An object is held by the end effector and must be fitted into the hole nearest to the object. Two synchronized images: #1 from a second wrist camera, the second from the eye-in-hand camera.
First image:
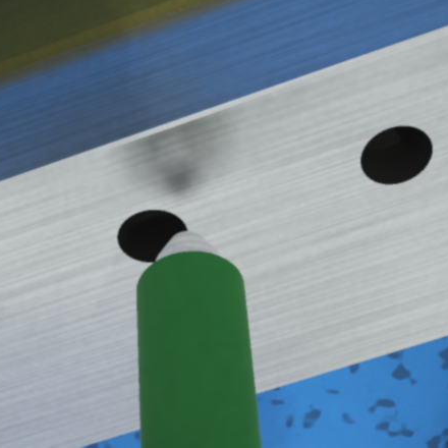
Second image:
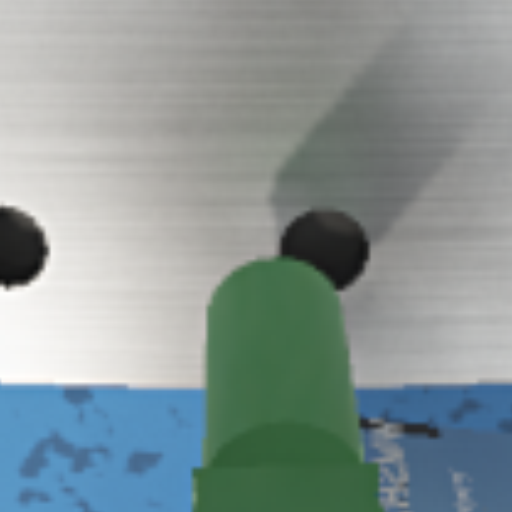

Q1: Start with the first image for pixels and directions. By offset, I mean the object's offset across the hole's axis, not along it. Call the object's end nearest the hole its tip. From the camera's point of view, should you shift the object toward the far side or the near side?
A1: The far side
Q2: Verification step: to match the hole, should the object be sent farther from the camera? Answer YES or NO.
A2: YES
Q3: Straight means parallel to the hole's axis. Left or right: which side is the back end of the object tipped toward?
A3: Left
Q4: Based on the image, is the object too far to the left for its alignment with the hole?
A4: No
